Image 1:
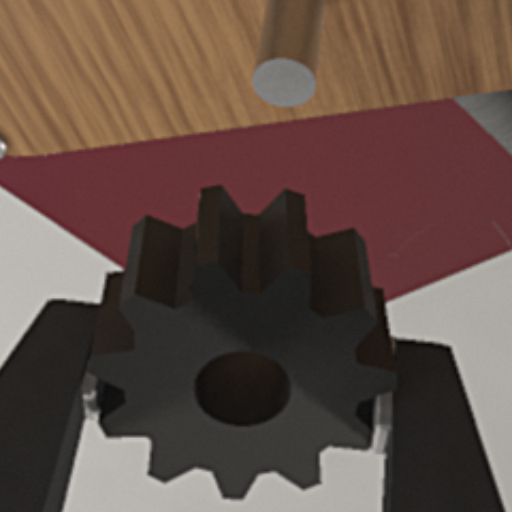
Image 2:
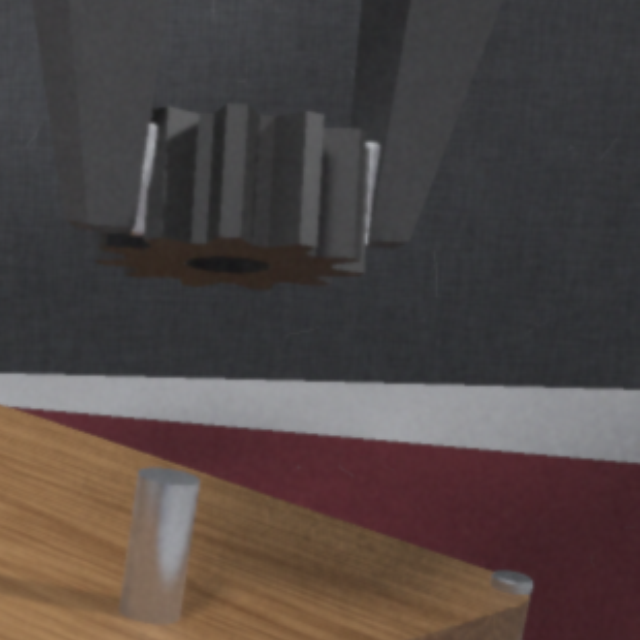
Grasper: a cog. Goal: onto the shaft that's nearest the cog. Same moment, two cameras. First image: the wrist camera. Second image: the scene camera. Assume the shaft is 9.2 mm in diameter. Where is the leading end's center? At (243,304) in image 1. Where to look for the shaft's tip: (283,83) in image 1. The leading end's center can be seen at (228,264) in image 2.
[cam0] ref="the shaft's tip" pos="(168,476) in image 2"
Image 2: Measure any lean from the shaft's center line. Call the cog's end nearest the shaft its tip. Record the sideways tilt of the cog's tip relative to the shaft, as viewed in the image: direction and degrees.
Right, 4.8°
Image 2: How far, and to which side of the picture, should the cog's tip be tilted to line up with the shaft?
4.8° to the left
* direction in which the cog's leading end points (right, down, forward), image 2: [-0.07, 0.99, -0.10]
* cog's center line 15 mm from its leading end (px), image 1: (242,377)
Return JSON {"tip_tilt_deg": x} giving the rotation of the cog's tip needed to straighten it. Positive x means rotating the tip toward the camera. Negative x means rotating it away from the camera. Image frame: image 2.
{"tip_tilt_deg": -18.5}
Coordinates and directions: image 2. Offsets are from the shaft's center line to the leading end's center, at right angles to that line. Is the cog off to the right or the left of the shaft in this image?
The right
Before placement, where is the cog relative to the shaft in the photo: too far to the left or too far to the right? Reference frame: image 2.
It's too far to the right.
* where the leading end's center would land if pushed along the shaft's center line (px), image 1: (271,128)
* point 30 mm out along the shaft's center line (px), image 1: (259,244)
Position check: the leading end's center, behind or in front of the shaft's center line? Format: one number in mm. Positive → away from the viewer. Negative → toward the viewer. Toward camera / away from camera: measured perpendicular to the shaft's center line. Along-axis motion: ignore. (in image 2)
-8.5
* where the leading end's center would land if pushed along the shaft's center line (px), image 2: (193,495)
